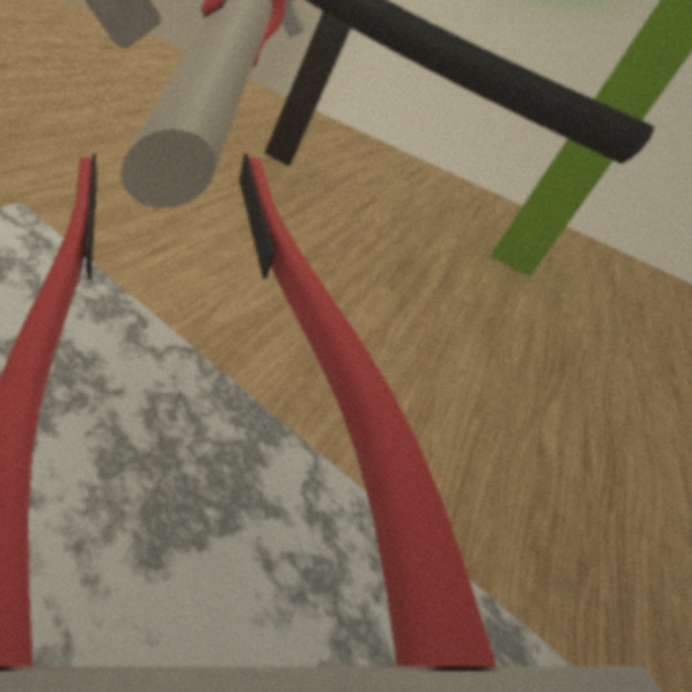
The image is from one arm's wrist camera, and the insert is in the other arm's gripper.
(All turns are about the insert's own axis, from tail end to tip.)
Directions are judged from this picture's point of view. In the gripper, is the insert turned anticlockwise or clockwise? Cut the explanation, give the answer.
anticlockwise
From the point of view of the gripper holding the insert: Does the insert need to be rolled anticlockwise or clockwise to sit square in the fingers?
anticlockwise
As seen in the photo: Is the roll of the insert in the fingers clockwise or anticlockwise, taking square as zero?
anticlockwise
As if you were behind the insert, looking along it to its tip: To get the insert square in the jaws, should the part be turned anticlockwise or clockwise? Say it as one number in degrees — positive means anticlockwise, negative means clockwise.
20
